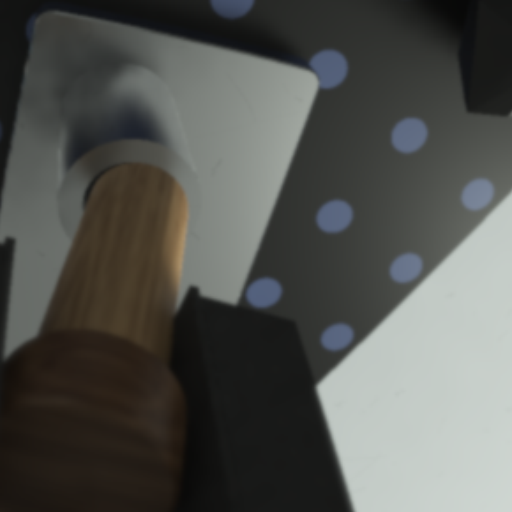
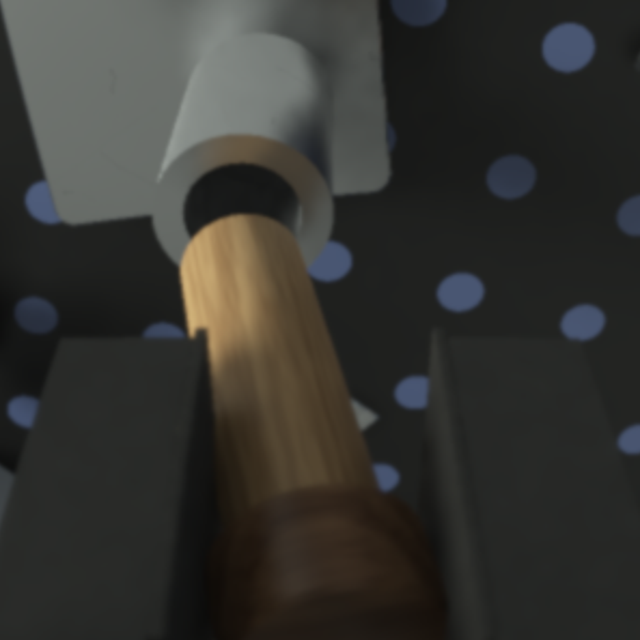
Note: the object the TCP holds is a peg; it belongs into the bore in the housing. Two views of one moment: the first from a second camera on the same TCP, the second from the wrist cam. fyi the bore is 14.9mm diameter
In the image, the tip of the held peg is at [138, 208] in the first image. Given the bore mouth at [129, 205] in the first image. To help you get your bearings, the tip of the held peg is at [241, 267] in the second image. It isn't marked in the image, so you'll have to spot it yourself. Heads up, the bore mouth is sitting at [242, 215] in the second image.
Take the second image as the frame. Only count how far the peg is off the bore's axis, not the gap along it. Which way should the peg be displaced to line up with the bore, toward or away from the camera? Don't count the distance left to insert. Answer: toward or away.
toward

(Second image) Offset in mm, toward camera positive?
-3.2 mm

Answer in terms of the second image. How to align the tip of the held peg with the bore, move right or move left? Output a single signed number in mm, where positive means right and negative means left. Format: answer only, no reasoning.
-0.8
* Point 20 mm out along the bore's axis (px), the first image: [139, 276]
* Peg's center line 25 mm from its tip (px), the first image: [116, 297]
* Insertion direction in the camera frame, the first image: [-0.09, -0.63, 0.77]
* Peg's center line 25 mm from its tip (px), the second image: [274, 401]
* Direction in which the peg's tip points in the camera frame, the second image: [-0.26, -0.67, 0.69]
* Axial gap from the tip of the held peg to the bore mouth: 6.8 mm
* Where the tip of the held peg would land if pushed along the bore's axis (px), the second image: [245, 237]
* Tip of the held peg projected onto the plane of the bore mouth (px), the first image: [135, 187]

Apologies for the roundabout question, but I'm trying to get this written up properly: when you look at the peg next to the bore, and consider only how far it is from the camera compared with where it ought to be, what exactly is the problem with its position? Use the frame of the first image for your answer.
It's too close to the camera

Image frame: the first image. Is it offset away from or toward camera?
Toward
